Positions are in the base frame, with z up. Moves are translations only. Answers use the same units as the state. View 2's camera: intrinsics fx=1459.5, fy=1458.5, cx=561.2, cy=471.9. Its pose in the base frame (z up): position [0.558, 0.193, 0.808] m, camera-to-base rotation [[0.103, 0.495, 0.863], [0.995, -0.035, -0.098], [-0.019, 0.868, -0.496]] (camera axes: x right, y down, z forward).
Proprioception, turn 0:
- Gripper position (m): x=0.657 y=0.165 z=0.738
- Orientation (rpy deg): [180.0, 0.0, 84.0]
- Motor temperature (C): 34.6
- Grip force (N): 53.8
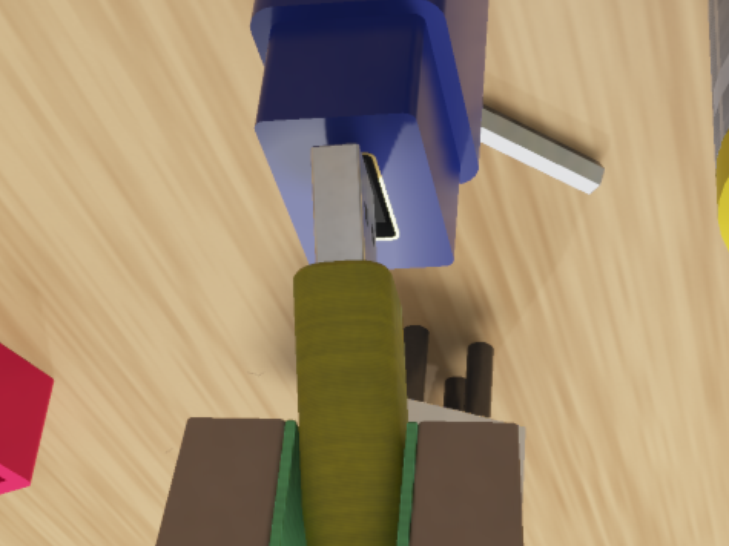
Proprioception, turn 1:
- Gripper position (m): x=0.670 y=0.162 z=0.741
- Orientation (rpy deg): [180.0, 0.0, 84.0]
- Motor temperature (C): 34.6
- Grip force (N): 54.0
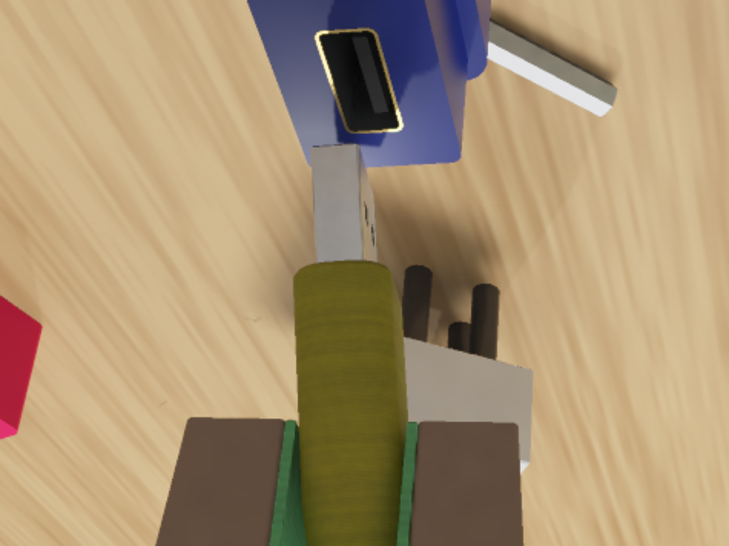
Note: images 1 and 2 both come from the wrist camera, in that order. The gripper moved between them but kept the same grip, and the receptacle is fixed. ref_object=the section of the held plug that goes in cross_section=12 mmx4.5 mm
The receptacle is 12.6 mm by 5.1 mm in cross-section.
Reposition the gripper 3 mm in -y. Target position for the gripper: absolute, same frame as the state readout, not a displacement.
x=0.670 y=0.159 z=0.741

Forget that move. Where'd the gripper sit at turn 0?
x=0.657 y=0.165 z=0.738

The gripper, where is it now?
x=0.670 y=0.162 z=0.741
